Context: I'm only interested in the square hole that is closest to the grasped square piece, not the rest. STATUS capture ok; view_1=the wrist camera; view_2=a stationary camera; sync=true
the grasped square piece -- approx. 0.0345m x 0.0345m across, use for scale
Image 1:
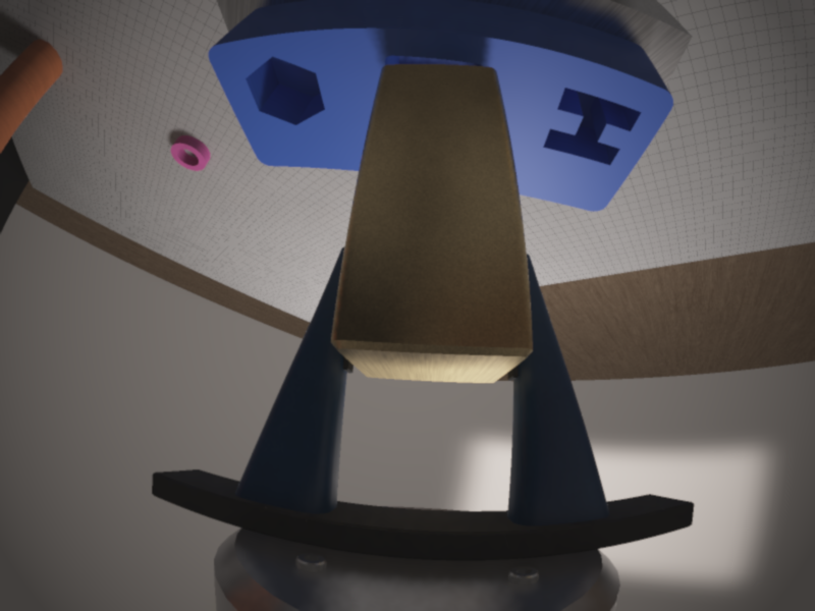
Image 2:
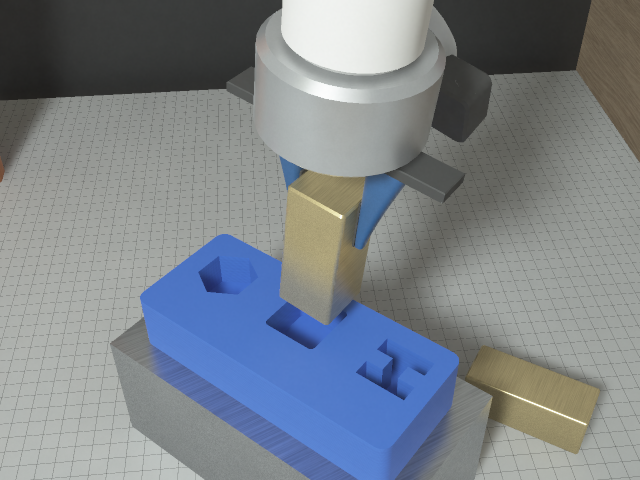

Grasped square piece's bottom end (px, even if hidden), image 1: (438, 106)
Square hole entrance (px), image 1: (433, 97)
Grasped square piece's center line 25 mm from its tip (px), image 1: (438, 157)
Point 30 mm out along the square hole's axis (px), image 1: (419, 149)
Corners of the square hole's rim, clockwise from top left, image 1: (384, 55), (486, 65), (474, 137), (390, 127)
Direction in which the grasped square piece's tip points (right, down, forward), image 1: [0.06, -0.94, 0.35]
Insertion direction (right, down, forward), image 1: [0.19, -0.92, 0.34]
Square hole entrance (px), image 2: (306, 318)
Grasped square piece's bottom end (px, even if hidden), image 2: (319, 294)
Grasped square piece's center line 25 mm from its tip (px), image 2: (323, 264)
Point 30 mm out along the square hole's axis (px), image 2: (305, 281)
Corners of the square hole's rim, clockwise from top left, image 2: (263, 322), (301, 288), (348, 314), (311, 350)
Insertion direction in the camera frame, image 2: [0.01, 0.76, 0.65]
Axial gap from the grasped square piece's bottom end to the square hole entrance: 15.9 mm
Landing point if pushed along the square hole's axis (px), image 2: (320, 313)
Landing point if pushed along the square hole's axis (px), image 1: (444, 82)
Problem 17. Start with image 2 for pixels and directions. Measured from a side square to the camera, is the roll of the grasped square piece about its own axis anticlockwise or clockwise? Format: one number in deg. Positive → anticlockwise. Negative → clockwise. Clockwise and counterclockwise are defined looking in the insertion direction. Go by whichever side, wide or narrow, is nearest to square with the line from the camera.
-30
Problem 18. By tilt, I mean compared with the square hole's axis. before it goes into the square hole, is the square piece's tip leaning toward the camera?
no
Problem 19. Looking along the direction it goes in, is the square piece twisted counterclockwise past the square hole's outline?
Yes.
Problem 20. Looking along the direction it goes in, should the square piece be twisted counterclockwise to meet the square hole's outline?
No.
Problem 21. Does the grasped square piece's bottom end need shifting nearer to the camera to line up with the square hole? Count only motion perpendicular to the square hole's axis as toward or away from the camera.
Yes
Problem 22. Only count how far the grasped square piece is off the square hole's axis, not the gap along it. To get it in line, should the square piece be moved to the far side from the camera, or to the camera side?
To the camera side, 3.7 mm.
